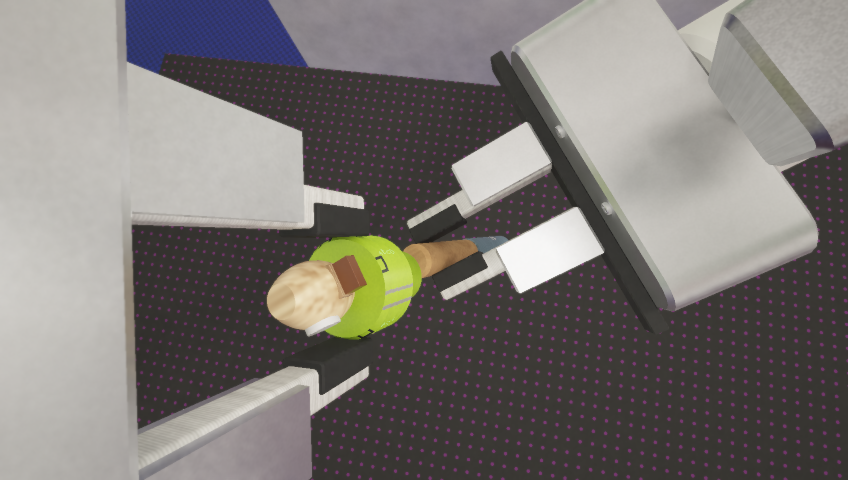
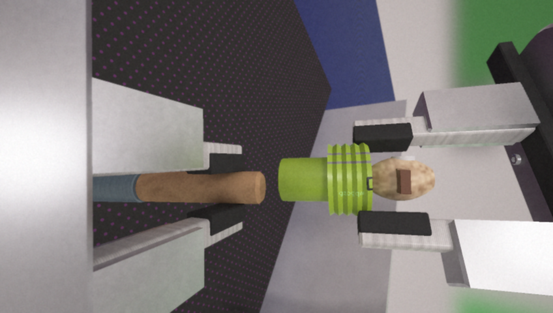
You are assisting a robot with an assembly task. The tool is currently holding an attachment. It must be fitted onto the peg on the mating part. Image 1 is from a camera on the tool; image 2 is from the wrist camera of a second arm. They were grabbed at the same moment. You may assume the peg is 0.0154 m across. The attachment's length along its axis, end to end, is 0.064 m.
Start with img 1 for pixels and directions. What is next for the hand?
Tilt the attachment's back end 5° farther from the camera, pivoting on its leading end. Shift the attachment 4.5 mm up in the image and 2.9 mm closer to the camera. Then slide it straight on.
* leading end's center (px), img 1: [398, 276]
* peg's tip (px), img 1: [413, 261]
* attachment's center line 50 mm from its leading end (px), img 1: [317, 293]
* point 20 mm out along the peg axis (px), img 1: [388, 266]
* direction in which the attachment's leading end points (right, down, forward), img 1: [0.37, -0.01, 0.93]
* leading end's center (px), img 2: [283, 179]
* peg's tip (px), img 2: [262, 187]
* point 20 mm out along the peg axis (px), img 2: [304, 187]
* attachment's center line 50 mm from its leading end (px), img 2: [395, 178]
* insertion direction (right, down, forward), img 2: [-0.99, 0.01, 0.16]
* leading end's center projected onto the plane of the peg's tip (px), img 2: [264, 179]
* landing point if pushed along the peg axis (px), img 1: [410, 273]
